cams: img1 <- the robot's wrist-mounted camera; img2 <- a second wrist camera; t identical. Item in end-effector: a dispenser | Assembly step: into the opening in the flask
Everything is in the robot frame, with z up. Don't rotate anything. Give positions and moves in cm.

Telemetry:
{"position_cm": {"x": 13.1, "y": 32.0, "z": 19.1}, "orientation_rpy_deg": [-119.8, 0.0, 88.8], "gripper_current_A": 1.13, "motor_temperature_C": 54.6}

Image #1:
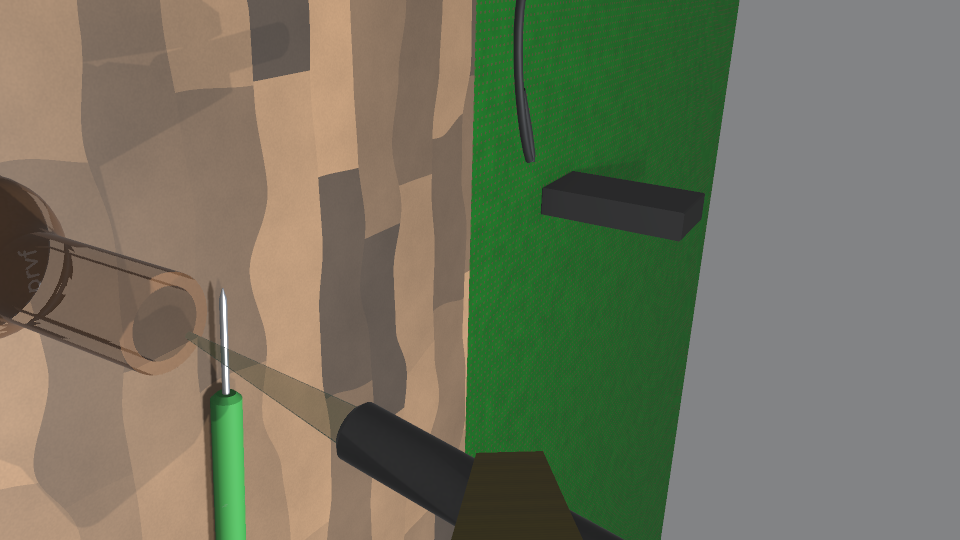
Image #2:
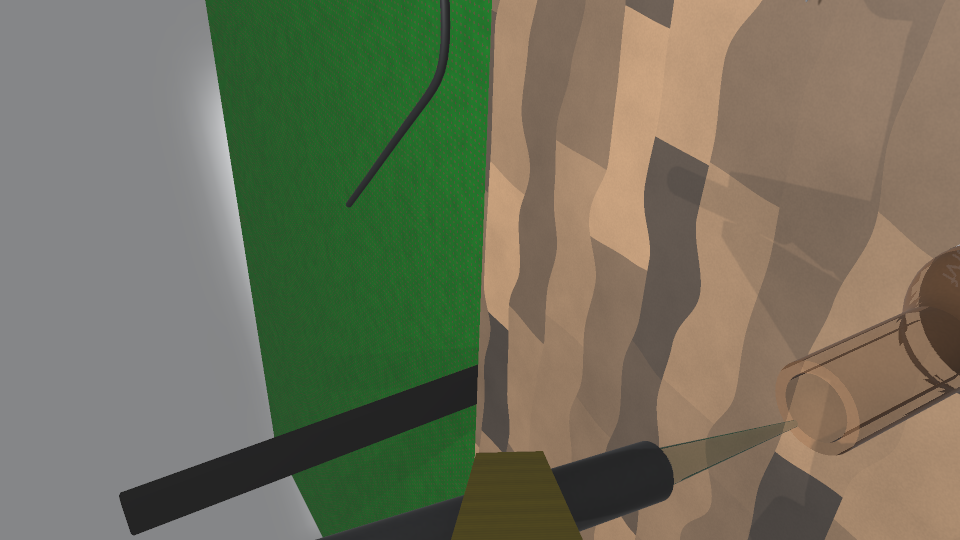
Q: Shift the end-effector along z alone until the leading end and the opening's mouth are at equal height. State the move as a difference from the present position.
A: {"x": 0.0, "y": 0.0, "z": -0.7}
